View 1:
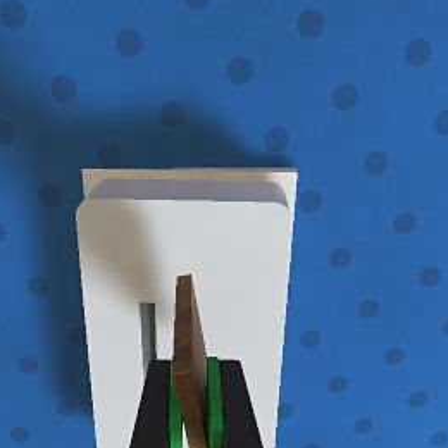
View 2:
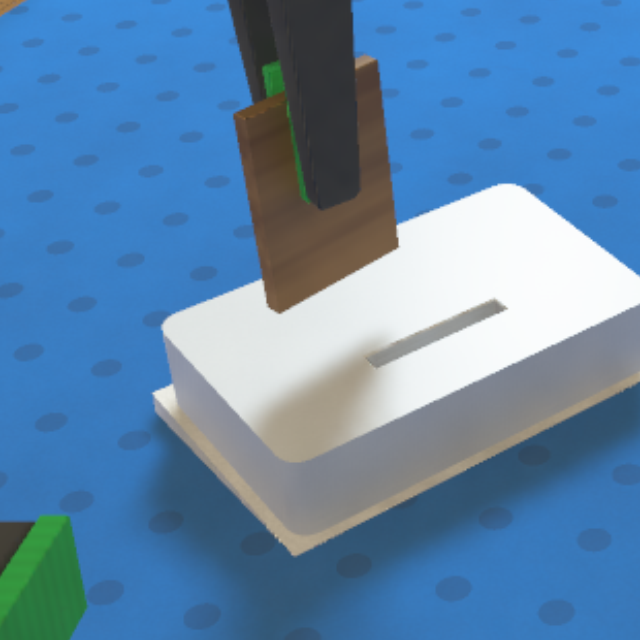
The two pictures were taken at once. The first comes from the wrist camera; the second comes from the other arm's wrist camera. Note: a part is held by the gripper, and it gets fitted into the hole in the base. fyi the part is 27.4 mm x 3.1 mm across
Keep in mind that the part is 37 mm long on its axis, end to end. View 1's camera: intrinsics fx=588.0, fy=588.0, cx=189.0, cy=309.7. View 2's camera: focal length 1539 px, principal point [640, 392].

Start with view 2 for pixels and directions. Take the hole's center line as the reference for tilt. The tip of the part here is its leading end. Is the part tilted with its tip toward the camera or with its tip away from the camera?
It's tilted 4° with its tip toward the camera.
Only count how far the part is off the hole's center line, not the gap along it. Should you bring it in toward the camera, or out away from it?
In toward the camera
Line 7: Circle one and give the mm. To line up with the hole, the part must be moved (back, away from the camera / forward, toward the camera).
Forward, toward the camera, 4.0 mm
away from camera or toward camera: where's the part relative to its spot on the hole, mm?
away from camera, 4.0 mm
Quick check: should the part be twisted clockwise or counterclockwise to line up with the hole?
clockwise
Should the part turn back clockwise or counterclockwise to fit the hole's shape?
clockwise
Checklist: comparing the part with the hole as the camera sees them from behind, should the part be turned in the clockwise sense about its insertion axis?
Yes
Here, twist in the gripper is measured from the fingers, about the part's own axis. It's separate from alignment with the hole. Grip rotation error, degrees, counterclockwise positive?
+10°
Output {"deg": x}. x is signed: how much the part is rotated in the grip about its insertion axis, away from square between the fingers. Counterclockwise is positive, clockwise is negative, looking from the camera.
{"deg": 10}
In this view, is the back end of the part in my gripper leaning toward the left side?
Yes
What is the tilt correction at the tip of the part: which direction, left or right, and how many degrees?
Left, 2°
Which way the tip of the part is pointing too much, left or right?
It points too much to the right.
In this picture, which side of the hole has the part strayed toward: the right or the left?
It has strayed toward the left.
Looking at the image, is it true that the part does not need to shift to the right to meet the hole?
No
